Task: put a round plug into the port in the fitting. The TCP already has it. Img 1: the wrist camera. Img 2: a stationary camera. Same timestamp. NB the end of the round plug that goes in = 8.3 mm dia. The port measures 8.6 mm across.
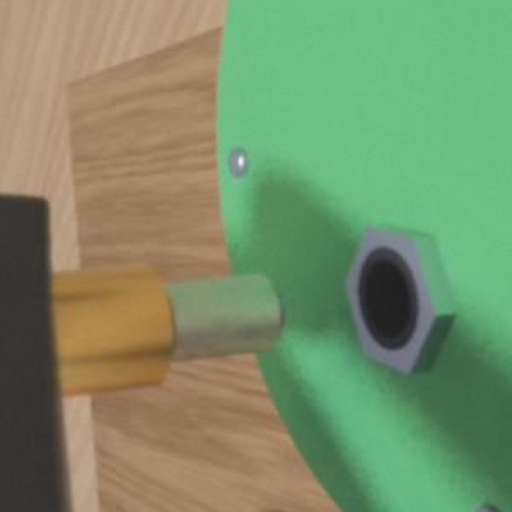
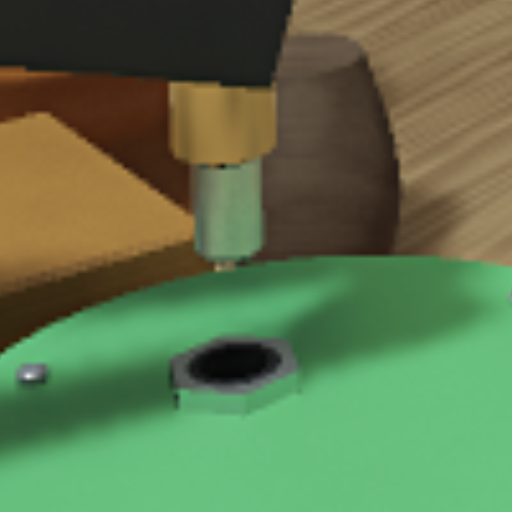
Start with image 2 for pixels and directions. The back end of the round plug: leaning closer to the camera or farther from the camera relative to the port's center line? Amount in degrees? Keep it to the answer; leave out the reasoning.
0°
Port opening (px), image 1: [387, 298]
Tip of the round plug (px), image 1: [270, 311]
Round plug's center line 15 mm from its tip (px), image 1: [138, 325]
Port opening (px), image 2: [234, 364]
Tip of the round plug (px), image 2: [229, 254]
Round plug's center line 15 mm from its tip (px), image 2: [224, 136]
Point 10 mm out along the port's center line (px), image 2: [230, 285]
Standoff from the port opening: 14.0 mm
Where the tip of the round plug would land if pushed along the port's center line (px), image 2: [234, 364]
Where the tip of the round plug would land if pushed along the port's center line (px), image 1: [387, 297]

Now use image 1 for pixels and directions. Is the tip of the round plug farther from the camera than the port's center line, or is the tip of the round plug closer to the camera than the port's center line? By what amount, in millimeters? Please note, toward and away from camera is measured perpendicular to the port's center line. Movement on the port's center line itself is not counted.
0.1 mm closer
